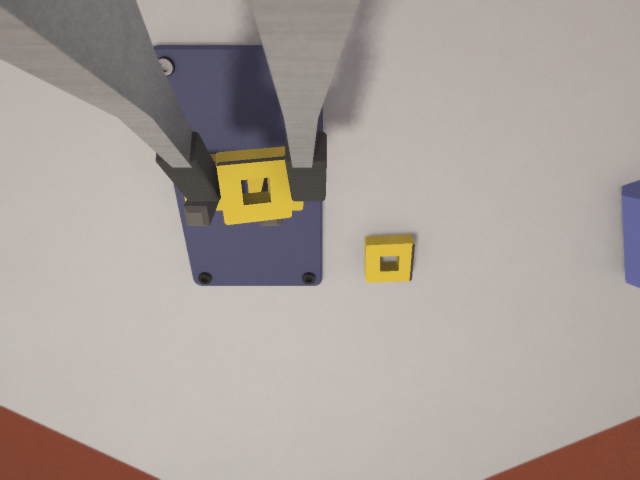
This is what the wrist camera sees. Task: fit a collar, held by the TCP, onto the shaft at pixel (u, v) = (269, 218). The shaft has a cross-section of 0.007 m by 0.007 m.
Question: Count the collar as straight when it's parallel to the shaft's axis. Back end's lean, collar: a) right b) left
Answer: a

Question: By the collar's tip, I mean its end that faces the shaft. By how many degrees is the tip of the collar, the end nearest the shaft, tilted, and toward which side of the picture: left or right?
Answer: 12° to the left

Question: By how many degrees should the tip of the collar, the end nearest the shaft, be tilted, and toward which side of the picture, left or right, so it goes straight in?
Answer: 12° to the right

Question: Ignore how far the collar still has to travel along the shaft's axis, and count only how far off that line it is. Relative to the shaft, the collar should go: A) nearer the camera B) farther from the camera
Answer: B

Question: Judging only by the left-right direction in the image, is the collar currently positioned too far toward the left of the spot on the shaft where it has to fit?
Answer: Yes

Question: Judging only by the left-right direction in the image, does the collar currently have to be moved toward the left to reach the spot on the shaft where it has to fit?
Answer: No
